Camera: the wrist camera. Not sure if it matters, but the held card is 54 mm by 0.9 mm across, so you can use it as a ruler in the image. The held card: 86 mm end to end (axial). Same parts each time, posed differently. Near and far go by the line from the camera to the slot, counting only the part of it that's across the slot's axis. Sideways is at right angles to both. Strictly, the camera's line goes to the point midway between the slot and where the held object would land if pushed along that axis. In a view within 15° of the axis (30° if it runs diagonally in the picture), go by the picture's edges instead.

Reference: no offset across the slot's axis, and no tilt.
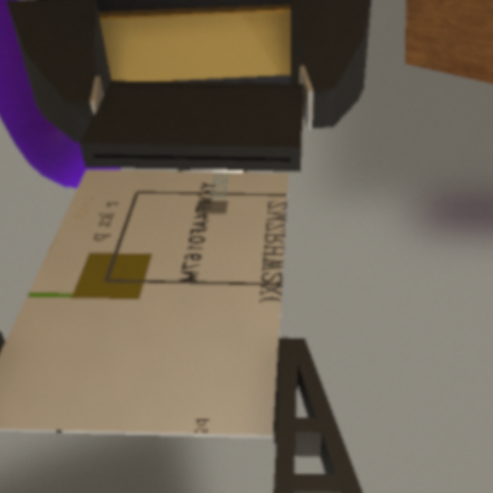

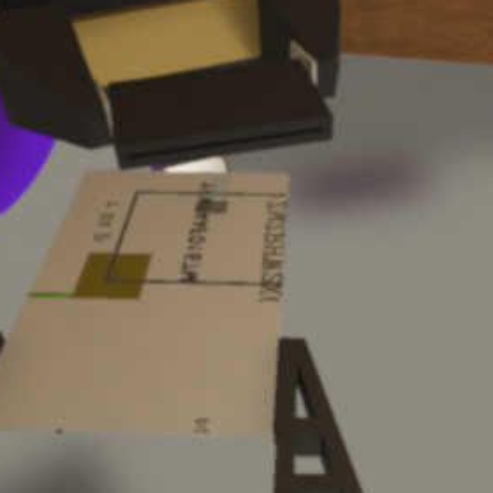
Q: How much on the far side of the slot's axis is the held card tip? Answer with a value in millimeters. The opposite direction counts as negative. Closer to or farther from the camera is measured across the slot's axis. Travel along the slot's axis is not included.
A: +0.7
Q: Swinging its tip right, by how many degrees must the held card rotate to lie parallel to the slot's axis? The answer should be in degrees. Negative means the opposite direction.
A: -14
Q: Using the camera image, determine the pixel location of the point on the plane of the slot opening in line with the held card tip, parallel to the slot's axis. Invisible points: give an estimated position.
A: [183, 156]
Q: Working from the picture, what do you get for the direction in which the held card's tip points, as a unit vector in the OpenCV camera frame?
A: [0.03, -0.72, 0.70]
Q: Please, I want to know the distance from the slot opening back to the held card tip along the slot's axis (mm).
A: 8.5 mm

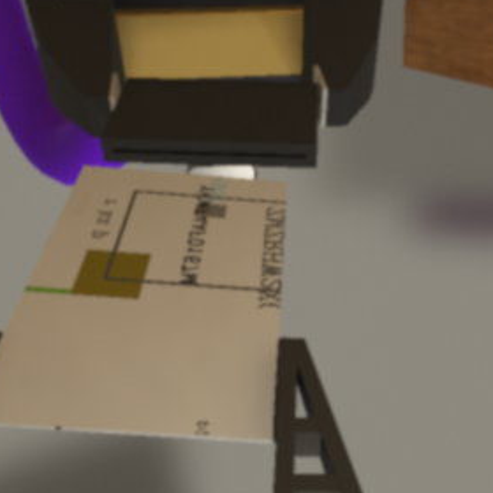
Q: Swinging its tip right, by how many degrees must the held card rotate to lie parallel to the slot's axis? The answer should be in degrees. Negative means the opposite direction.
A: 0
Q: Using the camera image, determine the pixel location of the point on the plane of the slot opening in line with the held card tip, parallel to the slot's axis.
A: [191, 152]
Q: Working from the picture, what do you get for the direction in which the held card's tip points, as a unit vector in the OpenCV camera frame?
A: [0.02, -0.71, 0.70]
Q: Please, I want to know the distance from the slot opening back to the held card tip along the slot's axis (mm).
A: 11.8 mm

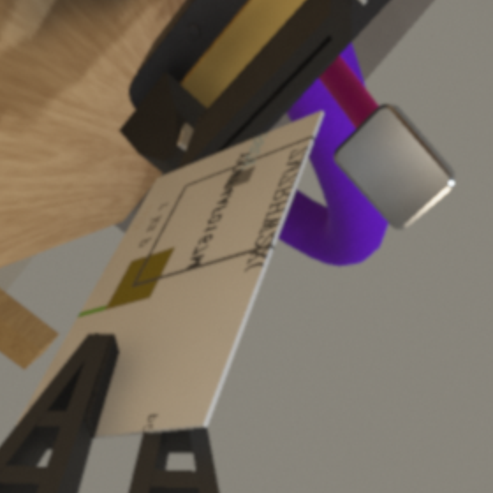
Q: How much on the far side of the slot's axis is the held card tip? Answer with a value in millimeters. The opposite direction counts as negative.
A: +6.9
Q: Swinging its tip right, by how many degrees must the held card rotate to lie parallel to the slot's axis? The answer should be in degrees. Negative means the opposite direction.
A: -7
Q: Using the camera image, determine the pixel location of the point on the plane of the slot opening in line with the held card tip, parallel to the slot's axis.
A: [236, 136]
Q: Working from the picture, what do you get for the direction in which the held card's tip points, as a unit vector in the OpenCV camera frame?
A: [0.24, -0.78, 0.58]
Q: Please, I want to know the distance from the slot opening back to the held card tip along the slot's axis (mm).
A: 6.5 mm

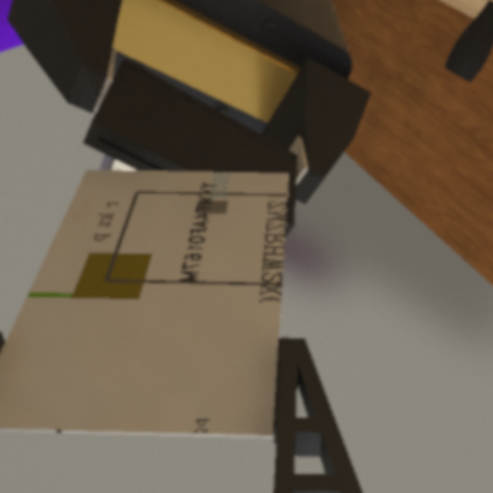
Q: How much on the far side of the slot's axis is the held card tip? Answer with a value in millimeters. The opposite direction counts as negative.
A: -4.7
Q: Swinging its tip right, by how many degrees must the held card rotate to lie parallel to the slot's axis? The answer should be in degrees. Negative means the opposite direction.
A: 0
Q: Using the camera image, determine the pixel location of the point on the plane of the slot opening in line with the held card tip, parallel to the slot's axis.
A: [188, 169]
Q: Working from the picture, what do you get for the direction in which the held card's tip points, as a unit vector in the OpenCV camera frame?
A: [0.03, -0.72, 0.70]
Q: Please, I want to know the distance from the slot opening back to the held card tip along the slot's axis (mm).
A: 1.7 mm

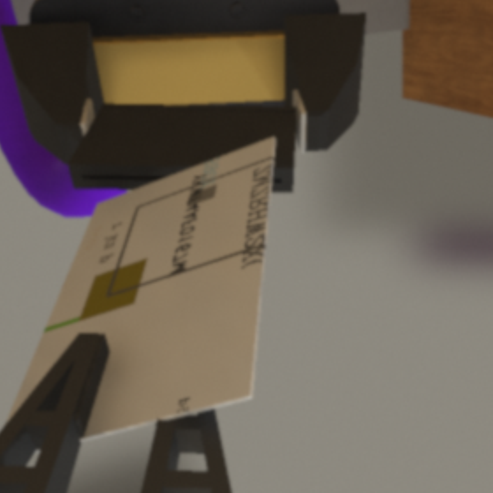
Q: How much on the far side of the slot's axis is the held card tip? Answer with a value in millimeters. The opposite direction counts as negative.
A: -2.5
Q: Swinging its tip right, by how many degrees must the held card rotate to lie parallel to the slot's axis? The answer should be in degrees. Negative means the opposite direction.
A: +1
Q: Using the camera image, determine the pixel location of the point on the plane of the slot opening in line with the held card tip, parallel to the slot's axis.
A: [183, 170]
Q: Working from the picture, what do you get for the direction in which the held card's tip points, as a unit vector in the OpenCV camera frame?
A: [0.03, -0.72, 0.70]
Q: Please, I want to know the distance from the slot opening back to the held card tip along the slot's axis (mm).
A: 1.0 mm

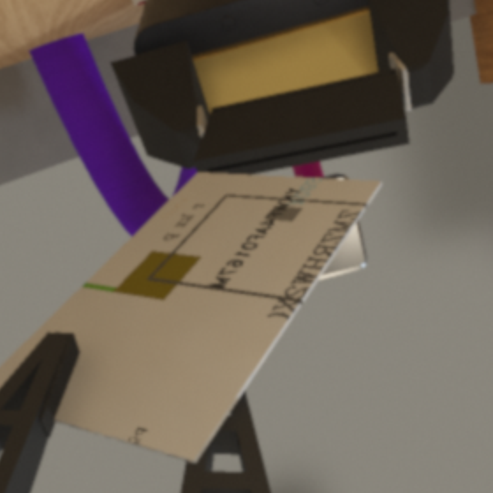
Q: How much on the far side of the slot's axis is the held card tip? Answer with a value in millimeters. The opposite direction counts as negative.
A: -1.3
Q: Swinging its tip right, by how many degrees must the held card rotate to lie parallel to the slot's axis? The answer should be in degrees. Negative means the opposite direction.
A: -22
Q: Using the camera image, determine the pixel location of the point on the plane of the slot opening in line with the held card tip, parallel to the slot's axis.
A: [287, 147]
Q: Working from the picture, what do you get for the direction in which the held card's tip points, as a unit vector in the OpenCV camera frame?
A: [0.43, -0.67, 0.60]
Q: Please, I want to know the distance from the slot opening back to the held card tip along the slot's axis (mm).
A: 18.3 mm

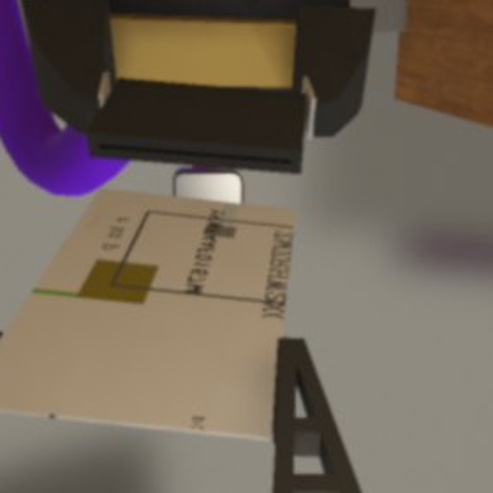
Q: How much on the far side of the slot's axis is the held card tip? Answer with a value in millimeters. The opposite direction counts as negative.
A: +6.0
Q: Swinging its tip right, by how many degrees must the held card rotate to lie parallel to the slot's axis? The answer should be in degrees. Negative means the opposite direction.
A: -3
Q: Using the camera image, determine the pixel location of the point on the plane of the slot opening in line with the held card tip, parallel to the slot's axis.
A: [204, 177]
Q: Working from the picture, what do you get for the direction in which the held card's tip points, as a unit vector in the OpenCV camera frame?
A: [0.06, -0.62, 0.78]
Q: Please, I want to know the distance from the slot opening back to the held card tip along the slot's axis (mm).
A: 12.6 mm
